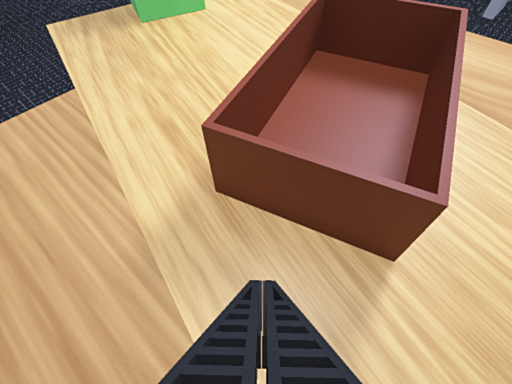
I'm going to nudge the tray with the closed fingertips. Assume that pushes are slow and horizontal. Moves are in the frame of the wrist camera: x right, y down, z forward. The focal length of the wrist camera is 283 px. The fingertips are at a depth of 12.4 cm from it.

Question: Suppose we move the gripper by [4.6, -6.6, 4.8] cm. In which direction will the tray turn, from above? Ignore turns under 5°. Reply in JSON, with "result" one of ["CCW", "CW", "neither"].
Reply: {"result": "neither"}
